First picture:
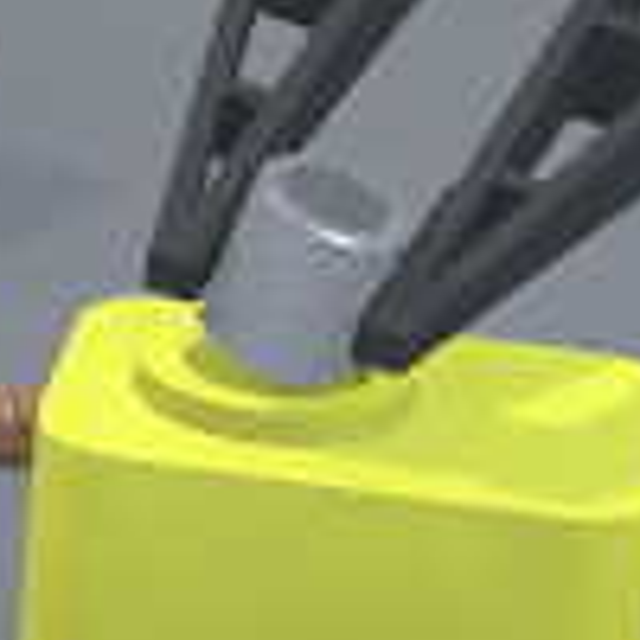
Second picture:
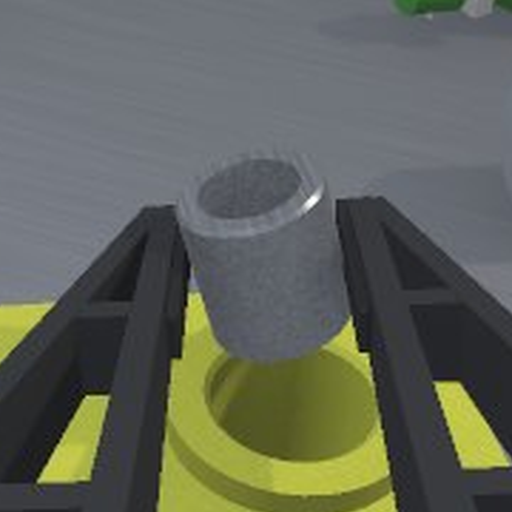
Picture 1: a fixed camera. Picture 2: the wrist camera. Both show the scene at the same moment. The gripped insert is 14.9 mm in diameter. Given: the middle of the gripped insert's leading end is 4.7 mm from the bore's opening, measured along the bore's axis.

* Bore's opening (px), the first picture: (276, 359)
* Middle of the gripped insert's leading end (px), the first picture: (274, 338)
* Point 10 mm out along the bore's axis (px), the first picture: (286, 258)
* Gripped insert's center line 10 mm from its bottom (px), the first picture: (314, 249)
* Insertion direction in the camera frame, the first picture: [-0.07, 0.87, 0.49]
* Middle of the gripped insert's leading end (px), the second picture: (281, 313)
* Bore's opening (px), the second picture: (294, 393)
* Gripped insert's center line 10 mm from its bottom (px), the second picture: (261, 236)
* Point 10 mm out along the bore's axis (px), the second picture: (306, 319)
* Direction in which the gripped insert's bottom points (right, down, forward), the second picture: [0.23, 0.79, 0.56]
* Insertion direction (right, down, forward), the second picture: [-0.08, 0.79, 0.61]
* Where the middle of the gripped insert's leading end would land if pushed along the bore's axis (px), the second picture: (276, 347)
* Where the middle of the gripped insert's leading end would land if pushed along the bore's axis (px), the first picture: (269, 386)
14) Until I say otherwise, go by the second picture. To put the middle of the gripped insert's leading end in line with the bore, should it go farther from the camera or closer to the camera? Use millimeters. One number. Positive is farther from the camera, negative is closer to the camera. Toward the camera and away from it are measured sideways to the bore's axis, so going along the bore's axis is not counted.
-6.5
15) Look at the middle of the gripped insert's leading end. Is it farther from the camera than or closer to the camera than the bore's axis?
Farther
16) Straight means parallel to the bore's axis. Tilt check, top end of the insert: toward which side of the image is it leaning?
Left
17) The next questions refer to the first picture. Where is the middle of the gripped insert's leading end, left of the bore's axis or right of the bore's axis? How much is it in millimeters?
0.4 mm left
